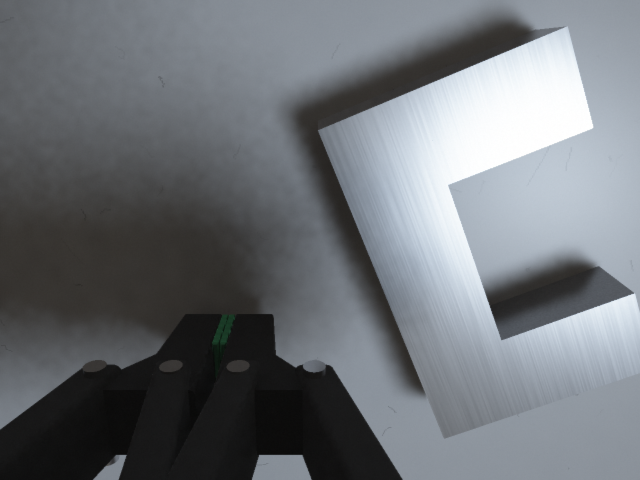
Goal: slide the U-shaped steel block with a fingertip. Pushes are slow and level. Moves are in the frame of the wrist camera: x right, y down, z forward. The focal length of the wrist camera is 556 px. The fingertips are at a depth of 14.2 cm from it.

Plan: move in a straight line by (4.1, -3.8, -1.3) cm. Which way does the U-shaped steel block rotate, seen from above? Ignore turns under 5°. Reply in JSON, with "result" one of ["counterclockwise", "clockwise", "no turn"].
{"result": "clockwise"}
